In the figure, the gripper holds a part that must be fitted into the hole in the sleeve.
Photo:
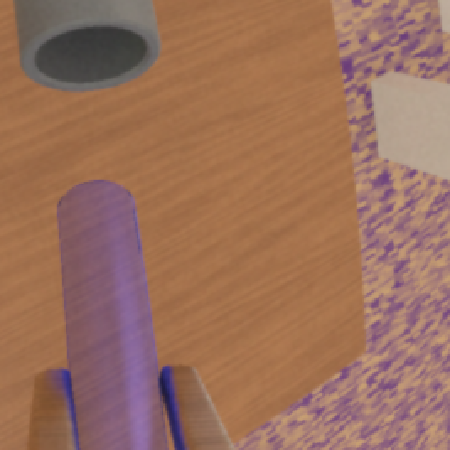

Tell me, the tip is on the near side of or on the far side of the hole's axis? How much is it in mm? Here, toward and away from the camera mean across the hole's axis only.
45.5 mm to the far side
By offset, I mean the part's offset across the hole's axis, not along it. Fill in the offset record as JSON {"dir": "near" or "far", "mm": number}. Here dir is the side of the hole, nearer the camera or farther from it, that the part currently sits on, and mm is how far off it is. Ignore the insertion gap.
{"dir": "far", "mm": 45.5}
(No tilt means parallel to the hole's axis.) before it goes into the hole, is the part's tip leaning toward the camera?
no
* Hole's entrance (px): (91, 59)
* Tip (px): (95, 203)
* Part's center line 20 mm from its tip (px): (105, 294)
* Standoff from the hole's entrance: 4.3 mm
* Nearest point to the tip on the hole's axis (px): (95, 86)
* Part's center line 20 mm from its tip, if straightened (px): (107, 308)
